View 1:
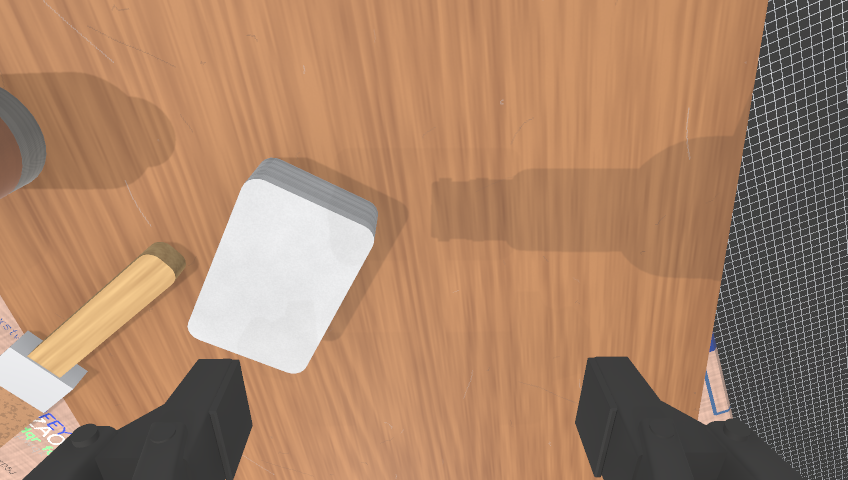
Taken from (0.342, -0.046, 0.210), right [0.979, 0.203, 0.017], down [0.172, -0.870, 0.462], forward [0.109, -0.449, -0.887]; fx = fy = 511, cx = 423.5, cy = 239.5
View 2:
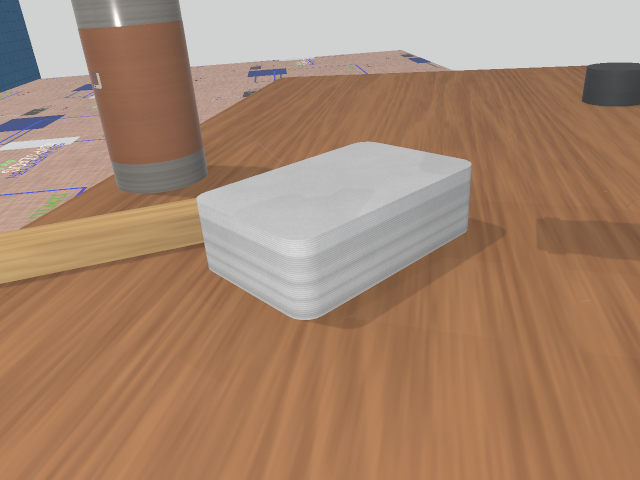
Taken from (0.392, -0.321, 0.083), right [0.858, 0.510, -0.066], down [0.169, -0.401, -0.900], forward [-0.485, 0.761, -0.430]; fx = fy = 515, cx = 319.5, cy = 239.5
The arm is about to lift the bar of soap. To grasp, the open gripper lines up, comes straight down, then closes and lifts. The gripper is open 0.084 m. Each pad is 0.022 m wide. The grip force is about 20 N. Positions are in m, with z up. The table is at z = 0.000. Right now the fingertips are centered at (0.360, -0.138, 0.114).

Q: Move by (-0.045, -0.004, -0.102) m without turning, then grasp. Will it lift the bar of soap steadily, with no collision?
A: Yes
